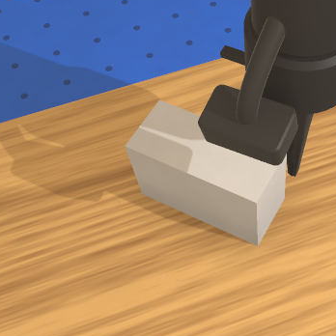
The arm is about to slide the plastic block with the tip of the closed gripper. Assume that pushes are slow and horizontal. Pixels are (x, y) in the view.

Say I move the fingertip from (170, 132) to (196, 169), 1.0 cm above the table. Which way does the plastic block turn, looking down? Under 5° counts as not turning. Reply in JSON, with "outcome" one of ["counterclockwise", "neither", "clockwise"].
{"outcome": "counterclockwise"}
